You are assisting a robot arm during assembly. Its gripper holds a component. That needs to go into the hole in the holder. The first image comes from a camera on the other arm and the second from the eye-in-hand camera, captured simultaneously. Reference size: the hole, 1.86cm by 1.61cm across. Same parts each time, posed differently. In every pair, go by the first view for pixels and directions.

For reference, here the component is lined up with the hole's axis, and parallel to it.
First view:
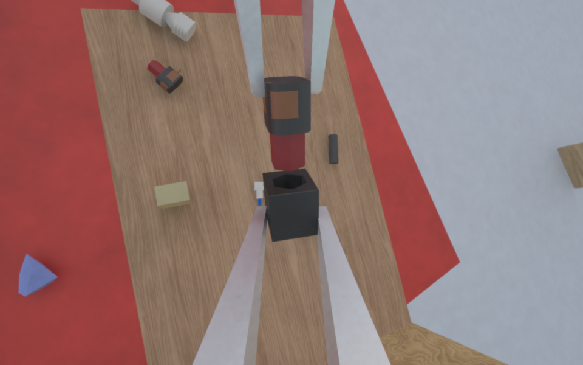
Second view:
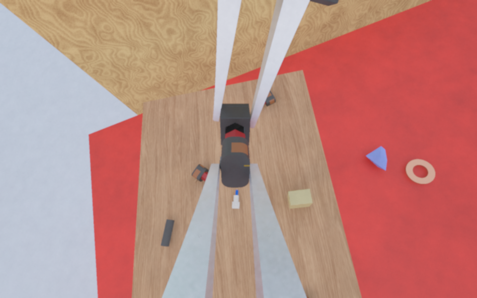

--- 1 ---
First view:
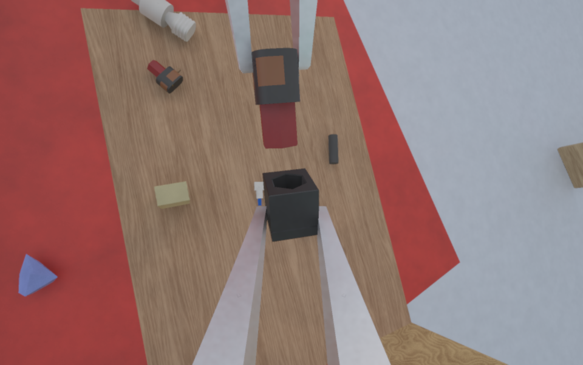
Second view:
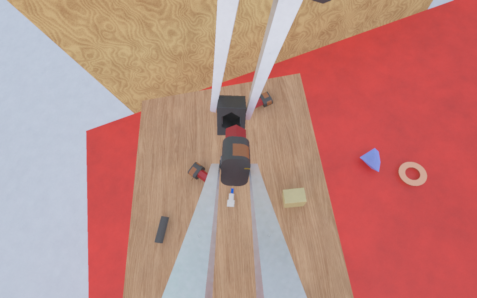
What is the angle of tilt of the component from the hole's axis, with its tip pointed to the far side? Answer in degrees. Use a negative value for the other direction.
-11
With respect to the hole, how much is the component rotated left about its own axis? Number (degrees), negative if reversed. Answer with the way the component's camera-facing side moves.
2
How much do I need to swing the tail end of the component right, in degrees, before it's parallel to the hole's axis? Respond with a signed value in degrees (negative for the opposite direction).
2
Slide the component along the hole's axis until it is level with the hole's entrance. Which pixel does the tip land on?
[282, 182]
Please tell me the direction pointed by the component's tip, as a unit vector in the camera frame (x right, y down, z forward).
[0.07, 0.96, 0.27]

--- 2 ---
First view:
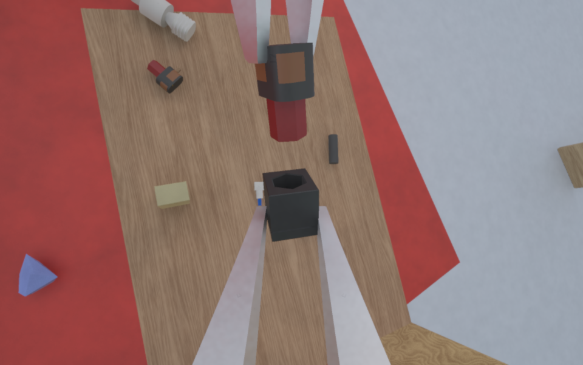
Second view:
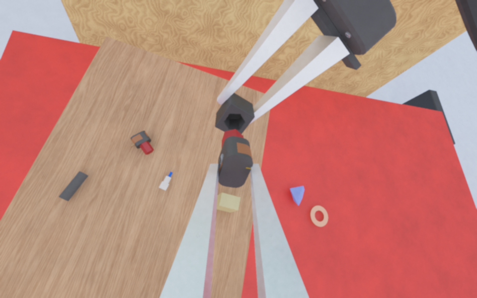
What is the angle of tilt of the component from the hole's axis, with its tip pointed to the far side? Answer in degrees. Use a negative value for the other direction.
1
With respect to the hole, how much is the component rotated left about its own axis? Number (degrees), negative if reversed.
-16
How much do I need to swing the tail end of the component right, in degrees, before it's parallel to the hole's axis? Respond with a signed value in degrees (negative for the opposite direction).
2
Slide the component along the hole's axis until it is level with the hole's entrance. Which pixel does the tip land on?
[290, 178]
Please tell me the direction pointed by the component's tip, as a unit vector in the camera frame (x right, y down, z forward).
[0.07, 0.88, 0.46]
